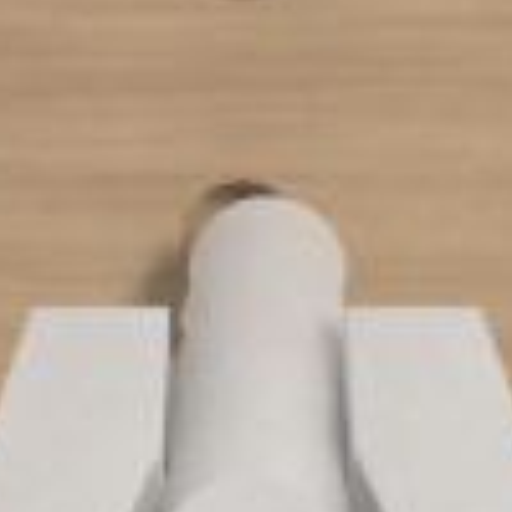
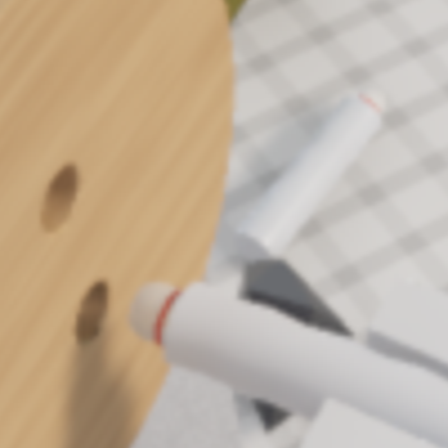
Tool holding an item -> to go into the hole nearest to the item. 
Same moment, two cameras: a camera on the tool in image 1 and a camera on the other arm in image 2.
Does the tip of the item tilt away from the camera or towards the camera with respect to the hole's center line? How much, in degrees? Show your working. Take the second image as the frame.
If it were straight, the item would be seen about 67° from end-on
It's seen about 68° from end-on
Its back end leans 68 - 67 = 1° away from the camera, so its tip points towards the camera
Final answer: Towards, 1°
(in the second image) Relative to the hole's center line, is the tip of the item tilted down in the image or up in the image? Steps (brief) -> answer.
Tip at [140, 306]
30 mm back along its center line: [327, 379]
If it were straight, that would be at [329, 372]
The difference has a component of 7.7 px down in the image
At about 7.22 px/mm, that's 7.7 / 7.22 = 1.1 mm
Its back end leans asin(1.1 / 30) = 2° that way, so its tip points up in the image
Final answer: Up
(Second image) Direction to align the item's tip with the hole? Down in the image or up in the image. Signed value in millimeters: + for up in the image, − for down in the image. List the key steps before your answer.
Tip at [140, 306], hole at [93, 312]
Gap along the axis ≈ 6.9 mm
Pushed straight in, it lands at [98, 291]
Its miss has a component of 21.2 px up in the image
Scale that way ≈ 6.93 px/mm
Offset = 21.2 / 6.93 = 3.1 mm
Final answer: -3.1
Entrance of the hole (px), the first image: [241, 237]
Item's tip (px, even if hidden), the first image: [268, 239]
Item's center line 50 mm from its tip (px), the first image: [254, 498]
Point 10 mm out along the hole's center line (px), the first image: [241, 275]
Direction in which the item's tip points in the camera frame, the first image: [0.02, -0.38, 0.92]
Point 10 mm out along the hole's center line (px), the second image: [153, 333]
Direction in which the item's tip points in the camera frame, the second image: [-0.90, -0.39, 0.19]
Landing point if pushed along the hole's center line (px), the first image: [268, 214]
